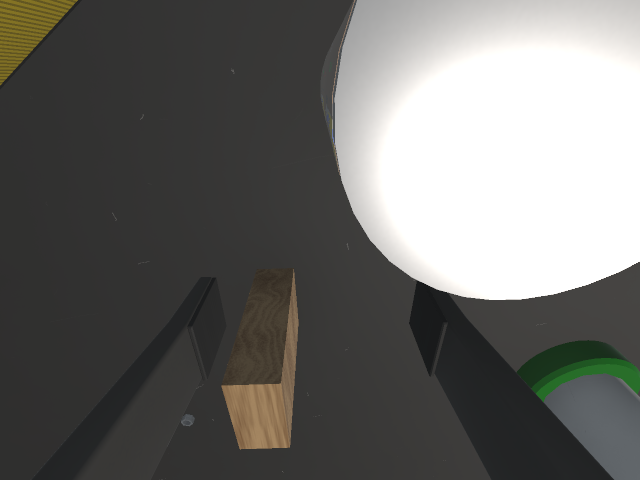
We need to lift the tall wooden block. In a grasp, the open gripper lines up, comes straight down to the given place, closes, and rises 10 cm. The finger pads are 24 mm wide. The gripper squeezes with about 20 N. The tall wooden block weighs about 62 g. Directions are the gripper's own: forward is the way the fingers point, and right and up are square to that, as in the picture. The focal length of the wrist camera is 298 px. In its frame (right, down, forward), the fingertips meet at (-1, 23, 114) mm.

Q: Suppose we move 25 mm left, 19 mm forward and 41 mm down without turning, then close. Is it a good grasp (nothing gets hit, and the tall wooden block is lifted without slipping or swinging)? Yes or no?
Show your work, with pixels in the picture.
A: Open fingertips: (195, 342) and (340, 340)
Their height above the table: 58 mm
Way in: clear.
The fingers overlap it by 27 mm from their tips.
Width at the pads: 25 mm
Once gripped, the pads press on it head-on.
Weight: about 62 g
Center of mass: (270, 345), 19 mm horizontally from the middle of where it's gripped
The pads can hold that.
Answer: Yes

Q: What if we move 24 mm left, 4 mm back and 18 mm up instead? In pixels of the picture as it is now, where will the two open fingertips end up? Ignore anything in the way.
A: (140, 269) and (355, 266)

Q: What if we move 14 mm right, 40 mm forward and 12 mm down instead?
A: (273, 268) and (413, 267)

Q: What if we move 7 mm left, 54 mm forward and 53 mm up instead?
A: (220, 133) and (380, 132)

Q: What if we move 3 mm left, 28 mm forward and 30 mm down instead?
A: (240, 312) and (382, 310)

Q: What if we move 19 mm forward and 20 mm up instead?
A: (226, 231) and (406, 229)

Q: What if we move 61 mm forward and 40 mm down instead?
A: (259, 287) and (375, 286)

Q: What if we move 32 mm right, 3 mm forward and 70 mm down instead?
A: (309, 406) and (453, 403)

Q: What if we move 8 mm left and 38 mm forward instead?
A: (227, 252) and (375, 250)
